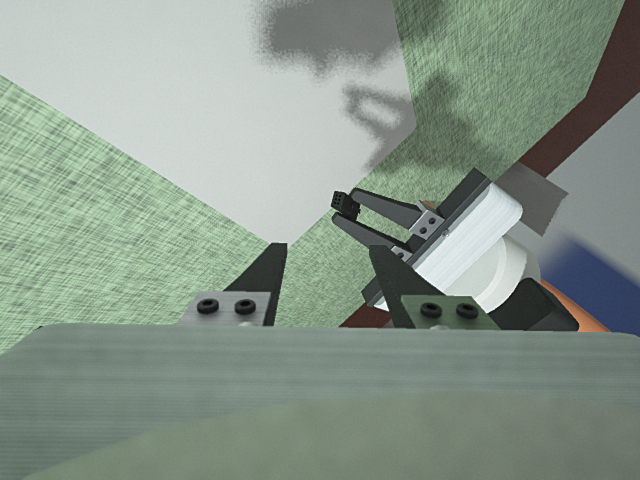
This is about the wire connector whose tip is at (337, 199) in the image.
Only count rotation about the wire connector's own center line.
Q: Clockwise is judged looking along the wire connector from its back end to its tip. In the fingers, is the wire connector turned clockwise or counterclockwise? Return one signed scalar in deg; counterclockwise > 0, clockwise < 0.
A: -32
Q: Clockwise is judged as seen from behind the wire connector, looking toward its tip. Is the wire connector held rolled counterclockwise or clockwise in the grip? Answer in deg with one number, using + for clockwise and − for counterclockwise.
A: +32
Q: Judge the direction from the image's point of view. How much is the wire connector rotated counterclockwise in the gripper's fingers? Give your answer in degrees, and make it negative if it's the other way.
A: +32
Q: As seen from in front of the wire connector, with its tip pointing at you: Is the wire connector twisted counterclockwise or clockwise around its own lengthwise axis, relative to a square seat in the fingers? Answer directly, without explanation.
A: Counterclockwise
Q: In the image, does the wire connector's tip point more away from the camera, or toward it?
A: Toward
